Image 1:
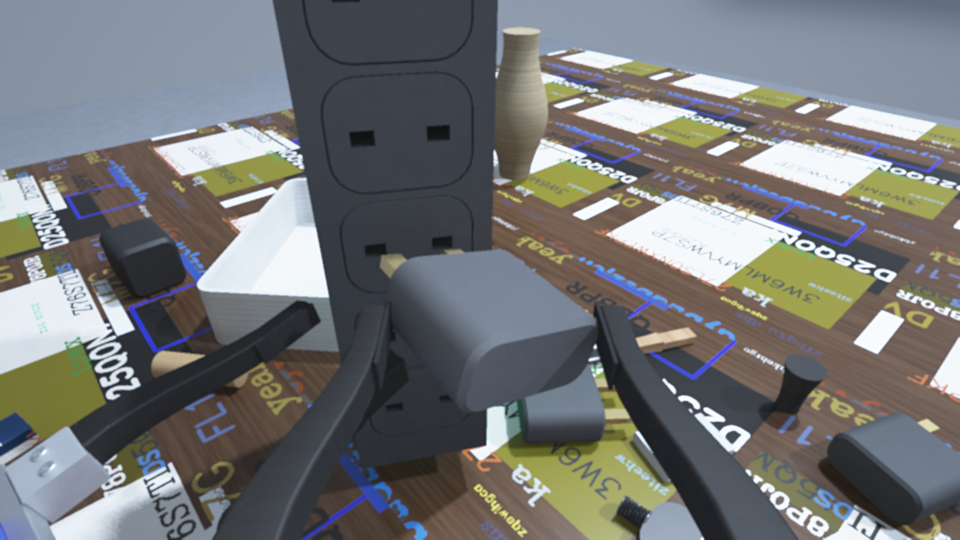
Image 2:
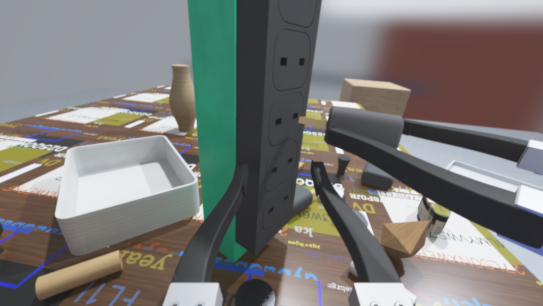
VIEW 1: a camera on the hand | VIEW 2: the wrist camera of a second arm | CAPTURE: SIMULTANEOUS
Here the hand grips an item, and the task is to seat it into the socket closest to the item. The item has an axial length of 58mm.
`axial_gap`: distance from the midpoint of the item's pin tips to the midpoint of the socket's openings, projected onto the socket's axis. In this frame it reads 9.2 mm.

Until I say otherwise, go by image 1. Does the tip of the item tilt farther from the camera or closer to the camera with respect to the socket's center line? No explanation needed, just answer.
Closer
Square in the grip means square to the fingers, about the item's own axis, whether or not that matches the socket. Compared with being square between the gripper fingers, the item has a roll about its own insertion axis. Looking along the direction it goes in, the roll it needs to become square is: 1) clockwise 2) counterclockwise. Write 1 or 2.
2
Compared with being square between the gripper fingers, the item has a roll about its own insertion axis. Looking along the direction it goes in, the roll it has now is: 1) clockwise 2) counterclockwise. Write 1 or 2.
1
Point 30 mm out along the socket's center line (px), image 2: (327, 129)
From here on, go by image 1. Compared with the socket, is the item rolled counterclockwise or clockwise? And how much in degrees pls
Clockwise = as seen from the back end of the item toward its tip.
14° clockwise
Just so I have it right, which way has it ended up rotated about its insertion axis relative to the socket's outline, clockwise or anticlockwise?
Clockwise
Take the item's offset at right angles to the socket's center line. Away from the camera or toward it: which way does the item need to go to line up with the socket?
away
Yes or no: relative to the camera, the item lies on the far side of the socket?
No
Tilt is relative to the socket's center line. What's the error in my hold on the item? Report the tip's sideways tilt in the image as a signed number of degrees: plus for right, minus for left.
-20°
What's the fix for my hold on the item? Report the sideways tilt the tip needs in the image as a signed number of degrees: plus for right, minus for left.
20°
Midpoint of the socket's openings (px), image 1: (409, 246)
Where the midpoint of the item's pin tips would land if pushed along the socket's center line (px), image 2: (289, 116)
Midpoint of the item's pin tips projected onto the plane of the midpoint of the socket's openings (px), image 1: (416, 242)
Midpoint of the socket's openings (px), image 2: (287, 118)
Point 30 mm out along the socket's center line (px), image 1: (422, 299)
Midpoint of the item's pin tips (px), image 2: (300, 119)
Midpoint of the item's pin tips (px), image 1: (420, 256)
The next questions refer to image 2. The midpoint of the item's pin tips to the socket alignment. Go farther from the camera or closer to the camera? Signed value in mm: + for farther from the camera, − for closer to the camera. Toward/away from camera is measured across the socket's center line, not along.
-2
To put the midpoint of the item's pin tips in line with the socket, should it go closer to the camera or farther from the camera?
Closer
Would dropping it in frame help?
Yes
